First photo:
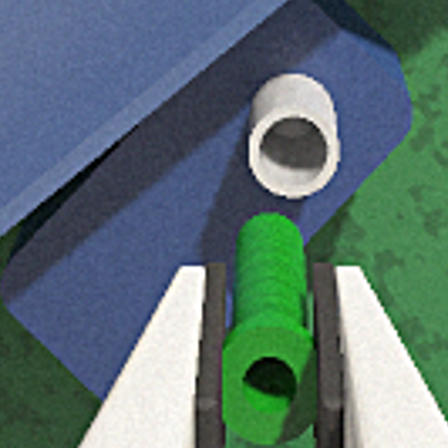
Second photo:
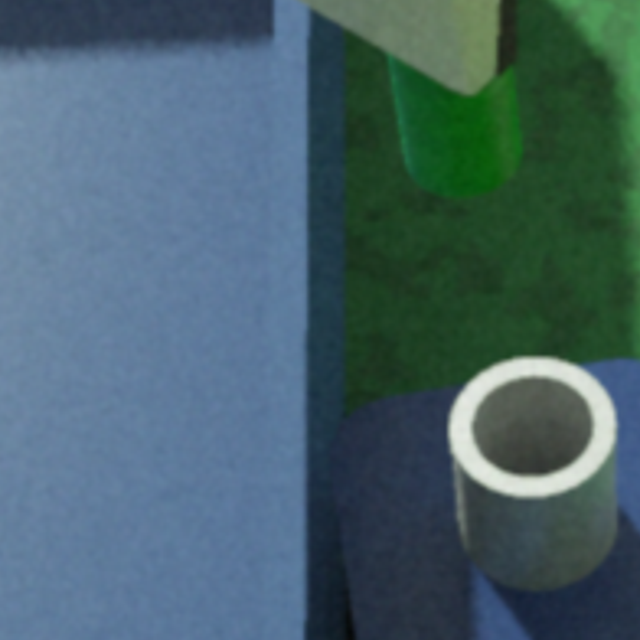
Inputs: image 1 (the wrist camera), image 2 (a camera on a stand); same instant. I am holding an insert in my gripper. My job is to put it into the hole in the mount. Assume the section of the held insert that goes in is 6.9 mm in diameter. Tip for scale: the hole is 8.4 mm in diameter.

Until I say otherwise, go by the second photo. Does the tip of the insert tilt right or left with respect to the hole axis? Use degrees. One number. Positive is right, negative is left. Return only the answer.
2.2
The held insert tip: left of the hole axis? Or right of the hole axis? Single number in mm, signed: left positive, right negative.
3.1
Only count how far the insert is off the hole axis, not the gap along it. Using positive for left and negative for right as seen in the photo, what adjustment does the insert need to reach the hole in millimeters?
-3.1 mm
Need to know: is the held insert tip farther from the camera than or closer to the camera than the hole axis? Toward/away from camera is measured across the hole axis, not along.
Closer
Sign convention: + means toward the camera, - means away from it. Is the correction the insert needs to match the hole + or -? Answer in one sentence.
The correction is -.
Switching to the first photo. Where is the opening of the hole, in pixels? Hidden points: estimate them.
[293, 151]
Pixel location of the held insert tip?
[269, 248]
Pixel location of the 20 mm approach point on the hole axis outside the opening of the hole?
[296, 218]
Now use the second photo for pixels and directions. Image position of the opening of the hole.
[532, 425]
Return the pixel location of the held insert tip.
[463, 153]
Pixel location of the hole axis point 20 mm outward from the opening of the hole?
[522, 247]
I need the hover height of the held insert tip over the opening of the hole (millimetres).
31.3 mm
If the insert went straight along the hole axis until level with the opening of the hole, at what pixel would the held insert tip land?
[487, 444]
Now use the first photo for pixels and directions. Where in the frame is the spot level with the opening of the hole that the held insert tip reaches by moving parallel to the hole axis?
[269, 138]
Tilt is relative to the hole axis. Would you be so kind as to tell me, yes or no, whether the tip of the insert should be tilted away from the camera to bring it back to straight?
No
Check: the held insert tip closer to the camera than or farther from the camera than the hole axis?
Closer
